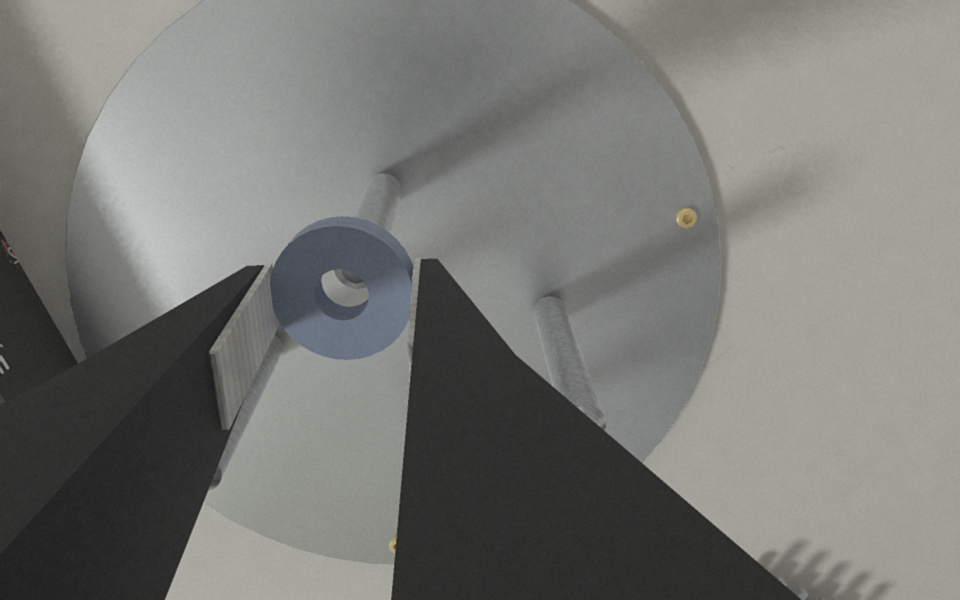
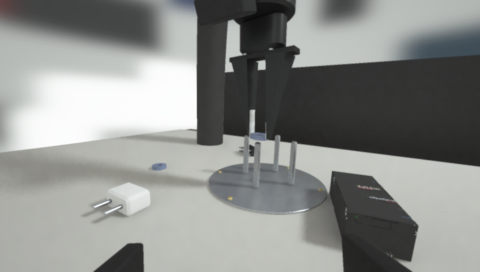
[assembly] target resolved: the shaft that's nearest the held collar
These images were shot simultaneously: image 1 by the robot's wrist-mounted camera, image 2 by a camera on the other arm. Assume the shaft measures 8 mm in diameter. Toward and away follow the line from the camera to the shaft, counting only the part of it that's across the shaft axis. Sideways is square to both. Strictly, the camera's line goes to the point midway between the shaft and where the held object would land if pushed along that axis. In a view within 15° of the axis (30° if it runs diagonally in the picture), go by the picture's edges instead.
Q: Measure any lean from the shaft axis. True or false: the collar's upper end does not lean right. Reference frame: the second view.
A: false
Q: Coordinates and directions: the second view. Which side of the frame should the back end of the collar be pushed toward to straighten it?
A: Left
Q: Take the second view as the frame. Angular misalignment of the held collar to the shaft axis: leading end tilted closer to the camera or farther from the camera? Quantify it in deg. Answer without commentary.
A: farther, 1°
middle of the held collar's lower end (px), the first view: (347, 282)
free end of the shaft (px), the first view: (356, 269)
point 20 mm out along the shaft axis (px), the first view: (340, 314)
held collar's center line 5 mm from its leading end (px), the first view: (342, 293)
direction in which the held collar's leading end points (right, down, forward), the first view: [0.02, -0.37, 0.93]
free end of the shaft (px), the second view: (257, 142)
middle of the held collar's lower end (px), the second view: (259, 138)
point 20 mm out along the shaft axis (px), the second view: (258, 126)
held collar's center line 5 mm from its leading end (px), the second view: (259, 134)
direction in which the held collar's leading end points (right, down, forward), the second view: [-0.08, 0.98, 0.19]
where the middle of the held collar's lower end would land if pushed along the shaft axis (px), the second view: (258, 142)
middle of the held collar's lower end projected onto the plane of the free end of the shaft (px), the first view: (351, 273)
